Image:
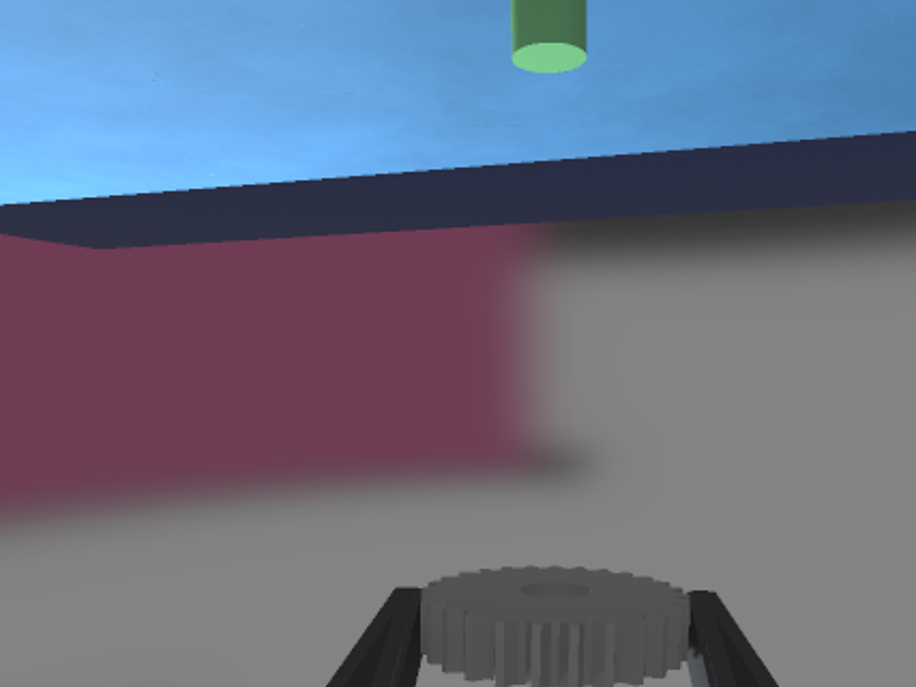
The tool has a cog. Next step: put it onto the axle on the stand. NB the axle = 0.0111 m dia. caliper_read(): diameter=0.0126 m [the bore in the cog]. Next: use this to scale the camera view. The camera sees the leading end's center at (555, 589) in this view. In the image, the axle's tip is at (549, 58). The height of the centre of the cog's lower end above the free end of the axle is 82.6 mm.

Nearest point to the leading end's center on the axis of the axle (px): (558, 586)
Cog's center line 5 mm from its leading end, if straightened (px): (556, 617)
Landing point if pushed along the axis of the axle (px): (545, 53)
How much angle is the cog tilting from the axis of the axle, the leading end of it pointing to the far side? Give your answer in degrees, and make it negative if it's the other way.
+8
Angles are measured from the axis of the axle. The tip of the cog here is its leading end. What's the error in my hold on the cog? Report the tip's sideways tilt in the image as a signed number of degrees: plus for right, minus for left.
2°
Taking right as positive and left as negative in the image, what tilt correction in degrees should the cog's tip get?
-2°
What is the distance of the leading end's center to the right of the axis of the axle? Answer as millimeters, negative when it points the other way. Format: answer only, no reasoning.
-0.6
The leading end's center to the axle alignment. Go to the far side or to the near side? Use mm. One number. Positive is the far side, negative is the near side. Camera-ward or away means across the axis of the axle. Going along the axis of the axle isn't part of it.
+1.9
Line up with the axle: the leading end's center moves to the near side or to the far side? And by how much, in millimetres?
1.9 mm to the far side
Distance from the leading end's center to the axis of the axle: 2.0 mm
